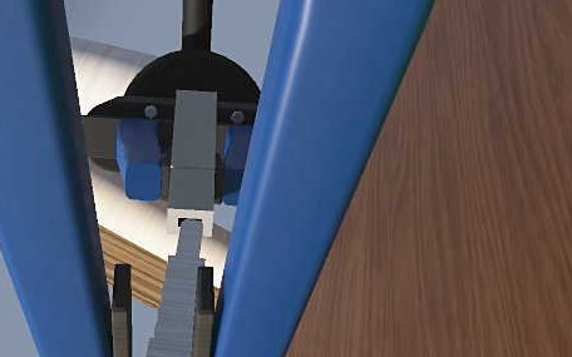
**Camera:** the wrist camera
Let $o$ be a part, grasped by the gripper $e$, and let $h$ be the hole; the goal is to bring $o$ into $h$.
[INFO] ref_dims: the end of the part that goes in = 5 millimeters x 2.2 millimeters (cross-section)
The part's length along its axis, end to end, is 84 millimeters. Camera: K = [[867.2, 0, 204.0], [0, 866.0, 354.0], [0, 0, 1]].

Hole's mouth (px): [189, 222]
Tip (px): [192, 222]
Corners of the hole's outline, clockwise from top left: [178, 217], [201, 219], [201, 227], [178, 226]
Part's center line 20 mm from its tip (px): [183, 280]
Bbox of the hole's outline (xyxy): [178, 217, 201, 227]
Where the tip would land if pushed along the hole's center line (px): [194, 188]

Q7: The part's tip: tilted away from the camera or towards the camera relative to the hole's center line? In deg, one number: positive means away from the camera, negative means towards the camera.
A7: 4

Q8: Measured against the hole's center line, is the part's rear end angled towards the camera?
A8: Yes

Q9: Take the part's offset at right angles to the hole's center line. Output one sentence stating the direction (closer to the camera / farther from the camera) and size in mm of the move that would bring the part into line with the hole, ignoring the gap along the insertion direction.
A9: Move it 10.8 mm farther from the camera.

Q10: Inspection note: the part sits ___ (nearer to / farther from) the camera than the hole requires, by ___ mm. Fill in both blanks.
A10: Nearer to, 10.8 mm

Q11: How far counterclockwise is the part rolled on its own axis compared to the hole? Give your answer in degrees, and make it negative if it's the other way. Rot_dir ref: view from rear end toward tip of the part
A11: 0

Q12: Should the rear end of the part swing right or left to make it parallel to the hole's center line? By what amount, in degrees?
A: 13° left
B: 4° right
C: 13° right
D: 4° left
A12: B

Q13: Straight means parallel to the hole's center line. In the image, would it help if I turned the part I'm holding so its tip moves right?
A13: No
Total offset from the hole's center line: 10.8 mm
